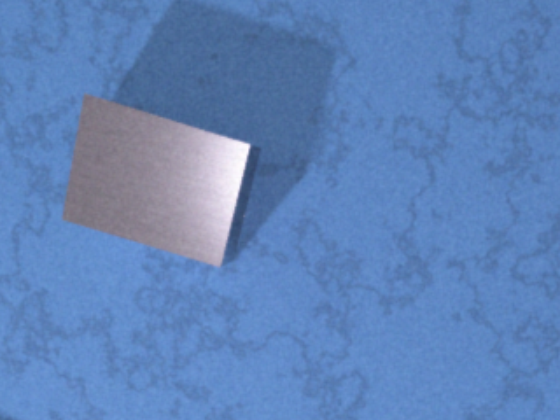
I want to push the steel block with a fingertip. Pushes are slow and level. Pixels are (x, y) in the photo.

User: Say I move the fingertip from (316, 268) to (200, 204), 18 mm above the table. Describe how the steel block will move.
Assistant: It slides along with almost no turn.
